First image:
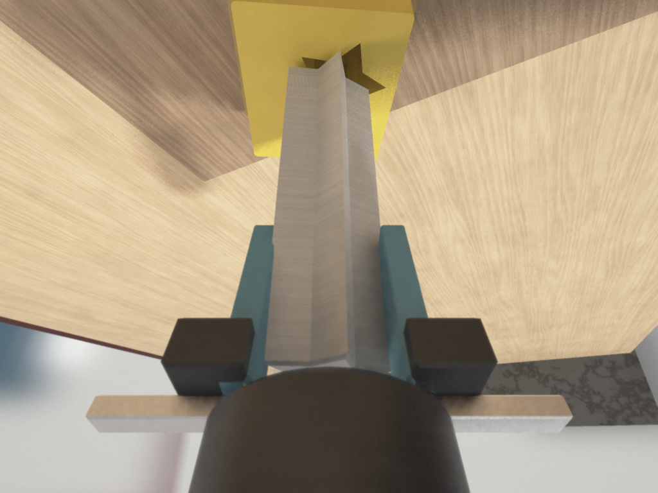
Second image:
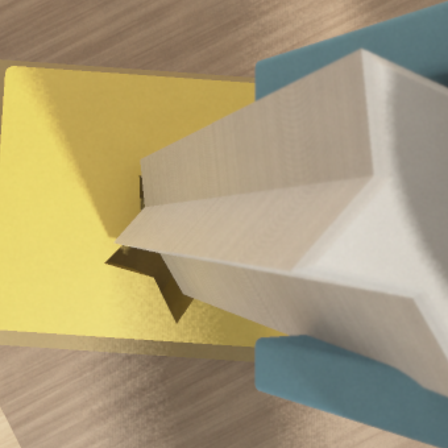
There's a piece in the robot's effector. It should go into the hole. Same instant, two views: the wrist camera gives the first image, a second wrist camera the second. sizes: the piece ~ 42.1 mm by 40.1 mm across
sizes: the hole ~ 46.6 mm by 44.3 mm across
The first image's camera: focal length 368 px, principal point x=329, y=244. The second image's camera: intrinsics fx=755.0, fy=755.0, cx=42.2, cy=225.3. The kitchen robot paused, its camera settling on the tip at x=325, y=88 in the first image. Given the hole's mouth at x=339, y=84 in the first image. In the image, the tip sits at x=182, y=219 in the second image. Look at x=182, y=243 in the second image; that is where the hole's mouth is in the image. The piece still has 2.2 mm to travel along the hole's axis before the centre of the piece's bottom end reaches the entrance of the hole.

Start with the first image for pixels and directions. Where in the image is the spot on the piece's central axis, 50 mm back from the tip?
x=325, y=159
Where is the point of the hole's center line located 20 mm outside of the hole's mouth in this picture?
x=340, y=111
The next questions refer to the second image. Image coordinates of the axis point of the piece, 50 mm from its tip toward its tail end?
x=232, y=218
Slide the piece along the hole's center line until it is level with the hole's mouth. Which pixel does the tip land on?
x=181, y=219
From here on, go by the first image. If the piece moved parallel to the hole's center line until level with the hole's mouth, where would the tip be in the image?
x=325, y=85
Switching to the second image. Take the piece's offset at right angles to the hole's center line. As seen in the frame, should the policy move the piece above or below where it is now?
Below
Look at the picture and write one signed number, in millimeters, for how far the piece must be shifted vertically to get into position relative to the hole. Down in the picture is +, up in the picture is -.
+7 mm
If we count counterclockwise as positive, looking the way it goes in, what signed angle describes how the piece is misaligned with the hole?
4°
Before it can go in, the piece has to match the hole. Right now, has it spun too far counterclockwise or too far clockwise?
counterclockwise
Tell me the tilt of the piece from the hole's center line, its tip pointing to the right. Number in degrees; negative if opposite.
-2
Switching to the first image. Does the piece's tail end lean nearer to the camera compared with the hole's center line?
Yes
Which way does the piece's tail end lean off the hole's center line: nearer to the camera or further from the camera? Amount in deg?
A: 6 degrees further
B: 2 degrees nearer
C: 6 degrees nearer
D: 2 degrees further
B
